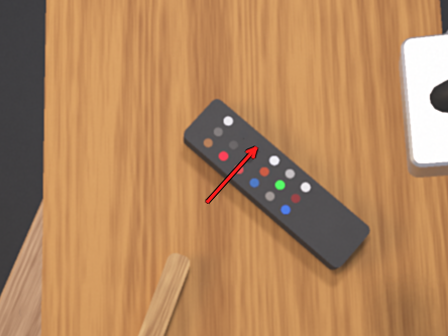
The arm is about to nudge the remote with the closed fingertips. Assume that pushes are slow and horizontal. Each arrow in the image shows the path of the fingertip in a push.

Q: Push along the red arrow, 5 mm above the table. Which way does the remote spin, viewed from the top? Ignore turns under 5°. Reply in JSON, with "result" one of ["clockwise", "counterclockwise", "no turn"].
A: {"result": "clockwise"}
